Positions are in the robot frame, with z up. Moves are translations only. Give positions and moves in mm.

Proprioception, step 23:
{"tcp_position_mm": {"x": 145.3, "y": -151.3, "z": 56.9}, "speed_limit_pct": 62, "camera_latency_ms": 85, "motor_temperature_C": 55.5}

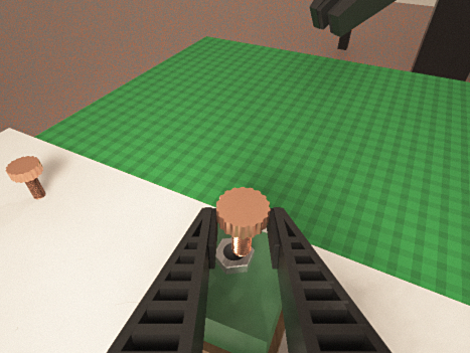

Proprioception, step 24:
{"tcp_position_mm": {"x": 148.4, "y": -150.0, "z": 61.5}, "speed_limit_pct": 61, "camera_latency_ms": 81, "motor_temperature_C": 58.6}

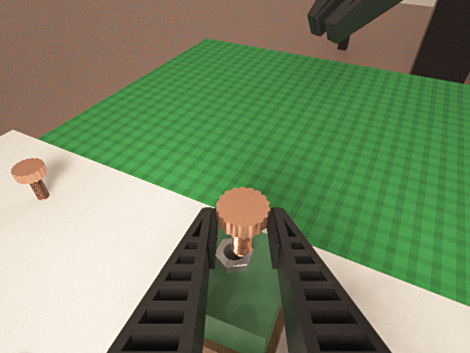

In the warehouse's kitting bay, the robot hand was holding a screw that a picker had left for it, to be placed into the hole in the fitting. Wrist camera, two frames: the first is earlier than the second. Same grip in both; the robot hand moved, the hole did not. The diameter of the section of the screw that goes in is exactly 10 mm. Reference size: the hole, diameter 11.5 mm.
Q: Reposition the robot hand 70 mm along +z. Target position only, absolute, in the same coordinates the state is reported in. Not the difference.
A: {"x": 148.4, "y": -150.0, "z": 131.5}
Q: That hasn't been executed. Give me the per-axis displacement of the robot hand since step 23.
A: {"x": 3.1, "y": 1.3, "z": 4.6}
